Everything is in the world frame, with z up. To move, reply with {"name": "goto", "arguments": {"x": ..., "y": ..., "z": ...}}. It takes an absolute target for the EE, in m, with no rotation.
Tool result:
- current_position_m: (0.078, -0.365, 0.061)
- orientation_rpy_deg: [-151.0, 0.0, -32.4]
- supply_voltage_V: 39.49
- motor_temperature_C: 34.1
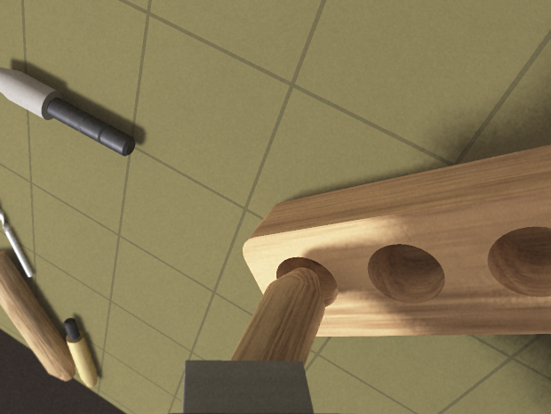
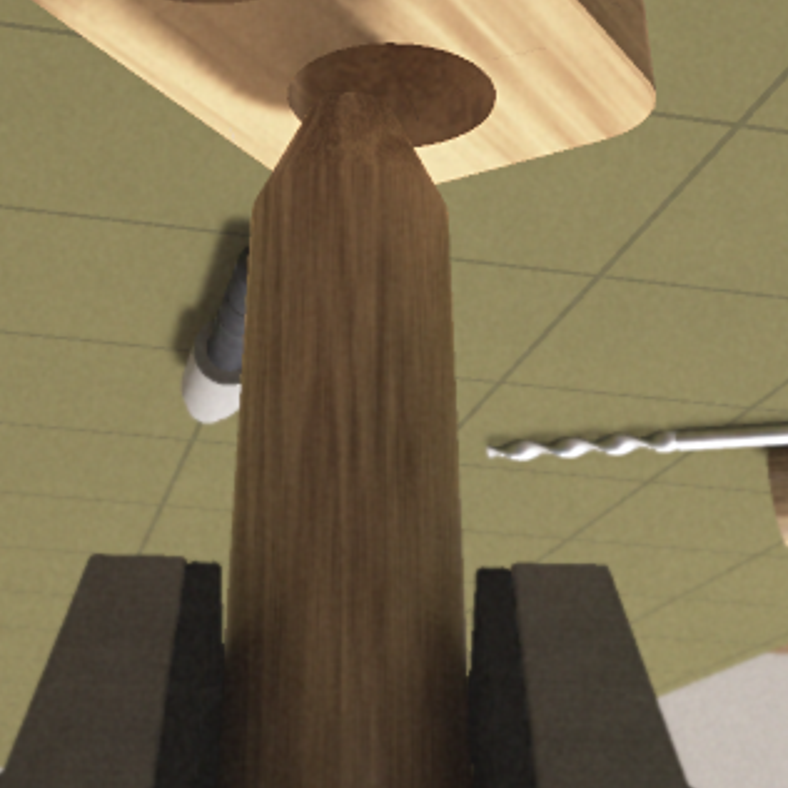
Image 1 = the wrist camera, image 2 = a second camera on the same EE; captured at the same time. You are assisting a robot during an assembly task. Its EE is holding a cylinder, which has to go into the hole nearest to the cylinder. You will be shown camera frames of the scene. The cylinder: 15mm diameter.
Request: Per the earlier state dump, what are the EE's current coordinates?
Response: (0.078, -0.365, 0.061)
